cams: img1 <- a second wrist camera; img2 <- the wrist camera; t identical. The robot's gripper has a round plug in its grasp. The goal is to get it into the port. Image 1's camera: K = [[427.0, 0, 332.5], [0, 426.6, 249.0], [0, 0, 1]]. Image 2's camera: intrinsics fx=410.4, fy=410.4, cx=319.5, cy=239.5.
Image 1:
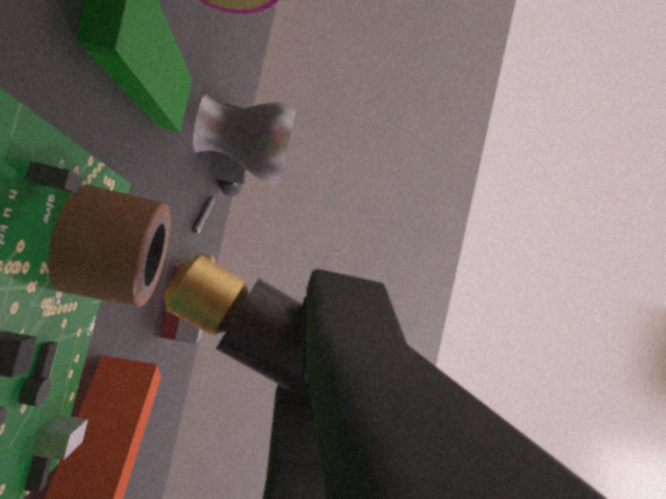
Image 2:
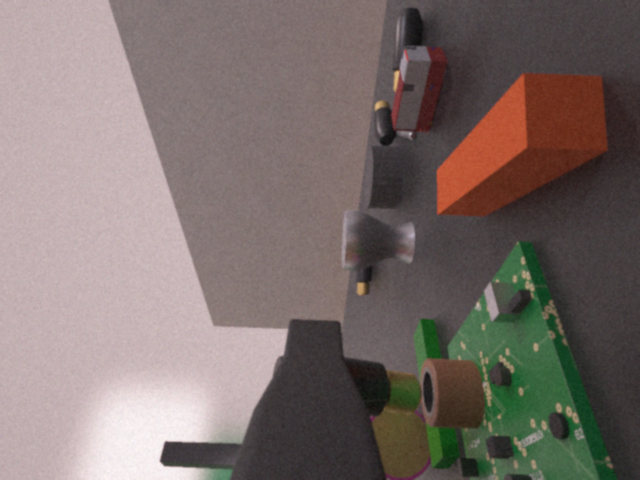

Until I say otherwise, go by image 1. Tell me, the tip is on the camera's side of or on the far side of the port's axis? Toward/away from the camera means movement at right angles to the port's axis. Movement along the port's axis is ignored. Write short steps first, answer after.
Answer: Image 1: tip at [176, 277], port at [155, 254]
Image 2: tip at [414, 394], port at [428, 391]
Let g be the gap along the axis, d the offset away from image 1's camera, and s the offset downward in image 1
s ≈ 3.7 mm
In image 1 it looks 5.0 mm out along the axis: 0.98 g + 0.21 d = 5.0
In image 2 it looks 0.9 mm across the axis (down is positive): -0.96 d - 0.28 s = 0.9
Solving: g = 5.5 mm, d = -2.0 mm
So: camera's side
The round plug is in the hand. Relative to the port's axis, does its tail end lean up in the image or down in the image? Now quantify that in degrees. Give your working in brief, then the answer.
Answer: Tip at [176, 277]
20 mm back along its center line: [262, 327]
If it were straight, that would be at [274, 297]
The difference has a component of 31.1 px down in the image
At about 4.85 px/mm, that's 31.1 / 4.85 = 6.4 mm
Its tail end leans asin(6.4 / 20) = 19° that way, so its tip points up in the image
So: down, 19°
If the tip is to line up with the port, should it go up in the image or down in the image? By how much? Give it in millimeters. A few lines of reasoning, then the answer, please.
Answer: Tip at [176, 277], port at [155, 254]
Gap along the axis ≈ 5.6 mm
Pushed straight in, it lands at [148, 271]
Its miss has a component of 18.3 px down in the image
Scale that way ≈ 4.97 px/mm
Offset = 18.3 / 4.97 = 3.7 mm
So: up, 3.7 mm
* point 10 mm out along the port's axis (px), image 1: [204, 265]
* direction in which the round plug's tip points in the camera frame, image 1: [-0.85, -0.52, -0.12]
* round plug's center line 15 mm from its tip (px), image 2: [373, 388]
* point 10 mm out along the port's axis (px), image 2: [398, 390]
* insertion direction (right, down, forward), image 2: [1.00, 0.04, 0.00]
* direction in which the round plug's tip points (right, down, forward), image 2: [0.94, 0.22, 0.26]
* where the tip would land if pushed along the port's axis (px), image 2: [431, 395]
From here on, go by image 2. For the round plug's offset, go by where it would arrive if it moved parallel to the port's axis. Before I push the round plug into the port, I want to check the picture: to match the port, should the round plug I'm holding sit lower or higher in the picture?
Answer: higher
